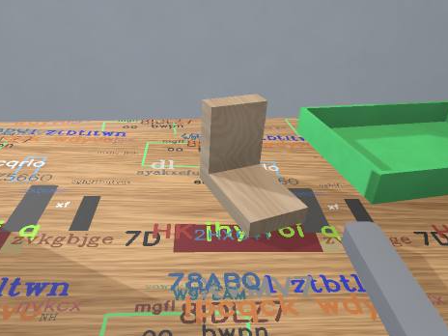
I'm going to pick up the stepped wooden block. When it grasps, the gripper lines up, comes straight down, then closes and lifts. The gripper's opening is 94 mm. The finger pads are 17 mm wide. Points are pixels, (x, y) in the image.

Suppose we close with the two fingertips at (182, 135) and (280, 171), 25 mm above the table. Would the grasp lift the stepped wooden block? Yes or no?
Yes
